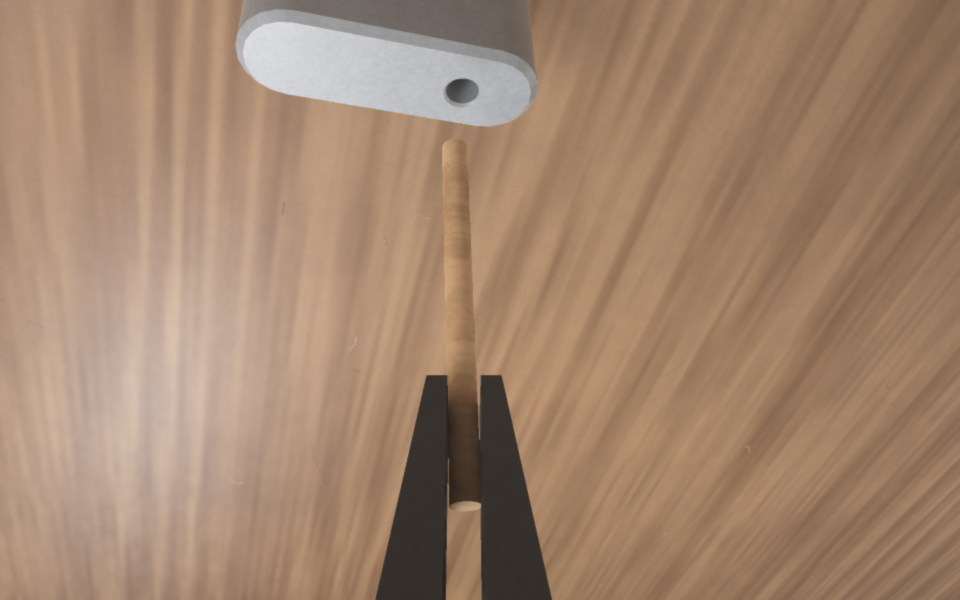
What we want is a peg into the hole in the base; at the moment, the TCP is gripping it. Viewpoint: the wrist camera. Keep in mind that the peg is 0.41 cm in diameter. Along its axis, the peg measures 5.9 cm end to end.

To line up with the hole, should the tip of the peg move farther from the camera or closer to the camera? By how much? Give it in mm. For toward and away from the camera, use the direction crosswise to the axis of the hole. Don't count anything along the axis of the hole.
1.4 mm farther

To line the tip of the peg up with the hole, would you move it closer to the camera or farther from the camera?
Farther

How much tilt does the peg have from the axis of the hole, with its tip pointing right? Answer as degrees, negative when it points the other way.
0

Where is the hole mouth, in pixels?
(462, 93)

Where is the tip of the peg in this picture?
(454, 147)

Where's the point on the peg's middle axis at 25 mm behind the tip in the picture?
(458, 274)

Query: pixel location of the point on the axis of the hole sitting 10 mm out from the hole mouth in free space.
(464, 135)

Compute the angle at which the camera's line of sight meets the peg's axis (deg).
47

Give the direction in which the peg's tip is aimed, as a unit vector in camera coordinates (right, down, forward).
[-0.04, -0.85, 0.53]

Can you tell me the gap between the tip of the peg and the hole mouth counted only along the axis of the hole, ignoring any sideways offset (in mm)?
14.0

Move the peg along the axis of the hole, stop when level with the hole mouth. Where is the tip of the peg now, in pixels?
(452, 87)

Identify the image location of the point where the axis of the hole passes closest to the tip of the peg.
(465, 153)
